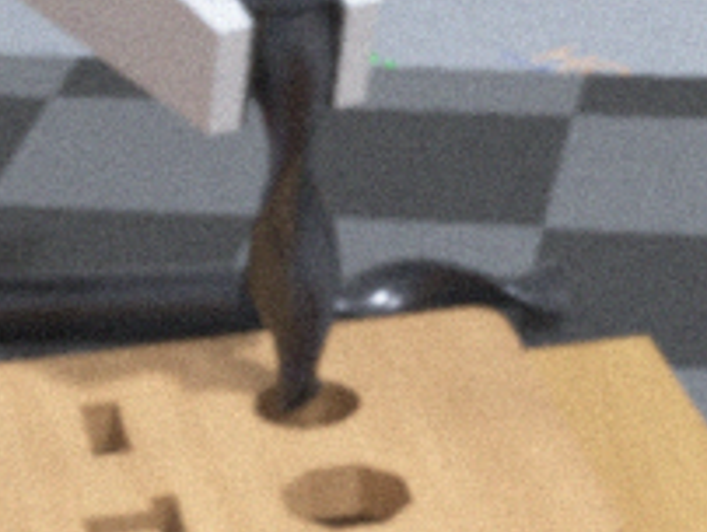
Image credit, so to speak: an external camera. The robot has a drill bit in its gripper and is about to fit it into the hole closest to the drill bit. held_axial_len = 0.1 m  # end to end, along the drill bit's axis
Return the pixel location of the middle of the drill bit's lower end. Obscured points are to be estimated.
(298, 393)

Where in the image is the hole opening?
(306, 403)

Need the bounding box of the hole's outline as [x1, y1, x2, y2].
[251, 378, 361, 429]

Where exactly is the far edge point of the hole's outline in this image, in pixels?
(305, 378)

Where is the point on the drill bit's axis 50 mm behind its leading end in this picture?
(284, 42)

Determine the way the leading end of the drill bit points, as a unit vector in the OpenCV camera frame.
[0.05, 0.90, 0.43]

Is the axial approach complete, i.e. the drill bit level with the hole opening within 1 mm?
Yes

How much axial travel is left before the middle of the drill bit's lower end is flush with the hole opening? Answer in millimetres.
0.4 mm

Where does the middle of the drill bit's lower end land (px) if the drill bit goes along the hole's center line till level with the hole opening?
(298, 396)

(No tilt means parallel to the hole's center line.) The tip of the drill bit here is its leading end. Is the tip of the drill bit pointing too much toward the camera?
Yes

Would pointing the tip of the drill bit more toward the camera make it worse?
Yes

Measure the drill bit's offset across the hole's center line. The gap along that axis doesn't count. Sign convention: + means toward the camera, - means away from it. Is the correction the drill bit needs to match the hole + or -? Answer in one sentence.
The correction is +.

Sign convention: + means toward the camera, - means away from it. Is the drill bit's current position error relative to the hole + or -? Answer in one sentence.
The error is -.

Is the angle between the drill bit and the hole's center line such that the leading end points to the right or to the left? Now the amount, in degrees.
0°

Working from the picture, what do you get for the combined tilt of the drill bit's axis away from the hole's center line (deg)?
3°
